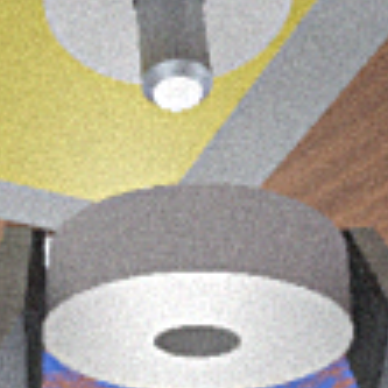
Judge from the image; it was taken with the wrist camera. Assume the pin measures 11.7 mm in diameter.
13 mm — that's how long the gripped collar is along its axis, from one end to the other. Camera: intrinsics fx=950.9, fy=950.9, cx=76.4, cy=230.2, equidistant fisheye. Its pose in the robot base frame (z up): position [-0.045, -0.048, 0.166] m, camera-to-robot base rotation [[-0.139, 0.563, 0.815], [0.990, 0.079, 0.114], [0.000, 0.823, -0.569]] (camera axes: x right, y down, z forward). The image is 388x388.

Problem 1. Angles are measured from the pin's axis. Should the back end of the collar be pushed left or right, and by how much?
Right, 3.9°

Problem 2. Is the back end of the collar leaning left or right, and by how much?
Left, 3.9°

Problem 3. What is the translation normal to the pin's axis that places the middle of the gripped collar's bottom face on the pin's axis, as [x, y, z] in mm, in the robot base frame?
[-5.4, -2.3, 0.0]

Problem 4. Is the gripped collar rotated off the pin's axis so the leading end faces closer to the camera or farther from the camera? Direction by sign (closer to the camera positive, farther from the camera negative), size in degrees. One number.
5.2

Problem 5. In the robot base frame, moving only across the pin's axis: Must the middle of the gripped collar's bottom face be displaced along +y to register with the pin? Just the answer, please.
No

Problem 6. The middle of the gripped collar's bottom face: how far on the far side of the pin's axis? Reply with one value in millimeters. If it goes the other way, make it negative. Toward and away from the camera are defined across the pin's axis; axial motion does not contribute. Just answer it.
6

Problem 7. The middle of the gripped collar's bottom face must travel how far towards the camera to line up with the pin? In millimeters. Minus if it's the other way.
6

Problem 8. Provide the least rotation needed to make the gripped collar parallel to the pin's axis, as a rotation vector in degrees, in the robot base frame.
[-2, -6, 0]

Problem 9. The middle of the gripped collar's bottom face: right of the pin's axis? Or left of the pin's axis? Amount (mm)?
Right, 1 mm

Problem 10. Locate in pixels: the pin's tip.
(177,93)

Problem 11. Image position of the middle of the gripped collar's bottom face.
(197,260)

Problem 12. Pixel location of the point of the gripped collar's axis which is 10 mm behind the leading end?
(197,322)

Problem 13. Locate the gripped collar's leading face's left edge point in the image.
(50,263)

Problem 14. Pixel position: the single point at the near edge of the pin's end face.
(176,77)

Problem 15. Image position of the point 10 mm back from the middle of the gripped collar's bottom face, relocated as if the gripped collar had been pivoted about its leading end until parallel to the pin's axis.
(201,319)

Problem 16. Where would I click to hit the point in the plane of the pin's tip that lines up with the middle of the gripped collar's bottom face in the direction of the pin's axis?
(184,117)
